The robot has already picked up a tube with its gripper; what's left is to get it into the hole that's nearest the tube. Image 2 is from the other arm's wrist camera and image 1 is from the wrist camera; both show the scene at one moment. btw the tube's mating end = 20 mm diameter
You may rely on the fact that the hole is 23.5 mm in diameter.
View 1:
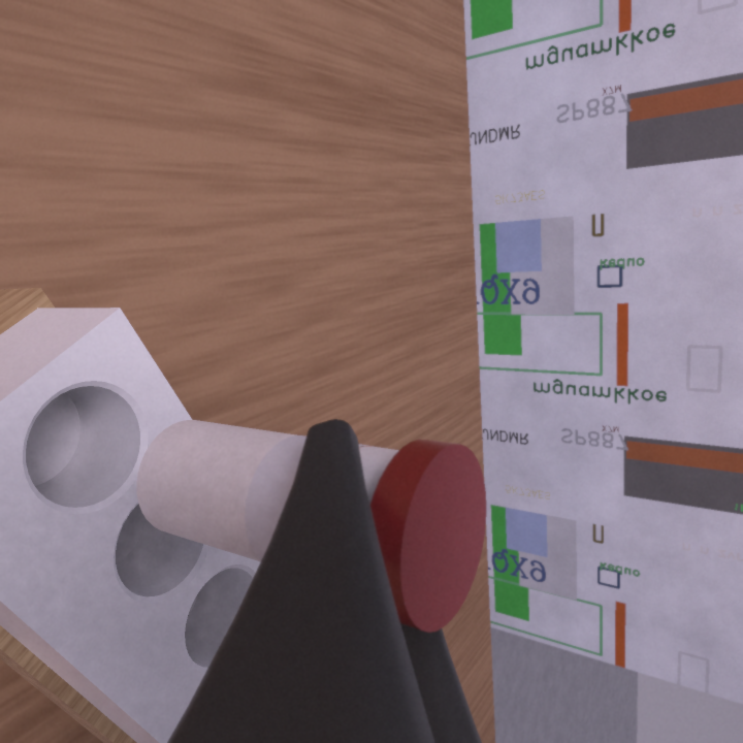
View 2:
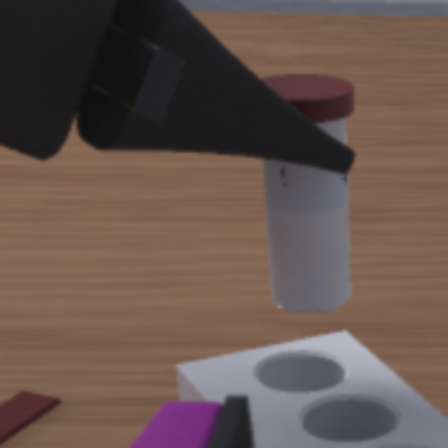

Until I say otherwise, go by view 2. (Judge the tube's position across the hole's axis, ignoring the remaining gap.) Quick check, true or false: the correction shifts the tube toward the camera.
False
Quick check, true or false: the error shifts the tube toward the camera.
True
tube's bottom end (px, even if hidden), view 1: (182, 475)
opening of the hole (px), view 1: (90, 447)
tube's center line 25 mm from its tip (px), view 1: (287, 499)
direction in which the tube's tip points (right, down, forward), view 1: [-0.83, -0.06, 0.56]
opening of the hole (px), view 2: (301, 370)
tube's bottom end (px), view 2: (311, 298)
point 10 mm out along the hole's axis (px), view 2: (300, 335)
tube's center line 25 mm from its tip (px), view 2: (306, 203)
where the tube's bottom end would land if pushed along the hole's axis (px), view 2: (314, 376)
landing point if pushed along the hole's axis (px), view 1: (110, 458)
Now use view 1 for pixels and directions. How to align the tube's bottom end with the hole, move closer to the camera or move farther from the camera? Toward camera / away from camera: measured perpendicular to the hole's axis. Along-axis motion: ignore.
closer
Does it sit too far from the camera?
Yes.
